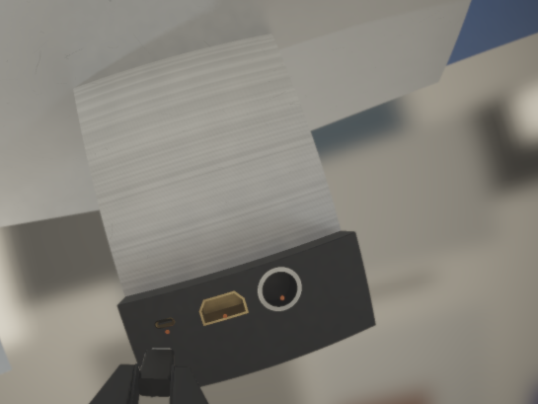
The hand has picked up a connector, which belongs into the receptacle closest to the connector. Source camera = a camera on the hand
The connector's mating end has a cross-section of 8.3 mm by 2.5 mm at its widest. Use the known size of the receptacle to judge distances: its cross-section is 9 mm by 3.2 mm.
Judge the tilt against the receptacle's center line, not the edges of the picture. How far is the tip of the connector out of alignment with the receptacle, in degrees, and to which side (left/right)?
2.8 degrees, left
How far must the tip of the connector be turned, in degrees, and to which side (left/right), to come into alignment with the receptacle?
2.8 degrees, right
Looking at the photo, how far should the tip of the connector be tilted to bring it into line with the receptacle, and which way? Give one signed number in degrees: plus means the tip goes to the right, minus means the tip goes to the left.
2.8°
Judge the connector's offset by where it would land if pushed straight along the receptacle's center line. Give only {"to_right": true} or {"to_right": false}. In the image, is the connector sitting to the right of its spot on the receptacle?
{"to_right": true}
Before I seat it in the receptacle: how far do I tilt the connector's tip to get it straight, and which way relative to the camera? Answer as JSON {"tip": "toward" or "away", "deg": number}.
{"tip": "away", "deg": 2.0}
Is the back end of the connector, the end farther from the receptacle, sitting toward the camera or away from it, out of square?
Away from it
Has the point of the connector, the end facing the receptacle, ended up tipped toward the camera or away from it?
Toward the camera
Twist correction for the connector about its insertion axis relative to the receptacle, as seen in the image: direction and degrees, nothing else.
counterclockwise 16.3°
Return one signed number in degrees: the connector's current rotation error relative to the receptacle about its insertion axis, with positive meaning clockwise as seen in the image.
16.3
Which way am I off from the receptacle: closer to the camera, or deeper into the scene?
Deeper into the scene.
